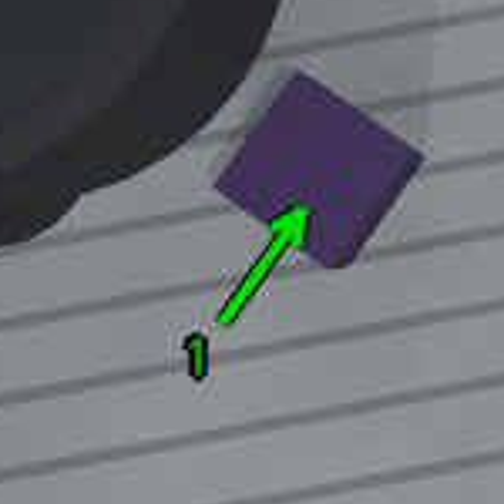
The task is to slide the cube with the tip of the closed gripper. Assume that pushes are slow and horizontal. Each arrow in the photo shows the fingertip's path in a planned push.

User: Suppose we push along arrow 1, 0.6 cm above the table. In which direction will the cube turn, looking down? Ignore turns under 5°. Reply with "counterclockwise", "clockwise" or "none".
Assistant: none
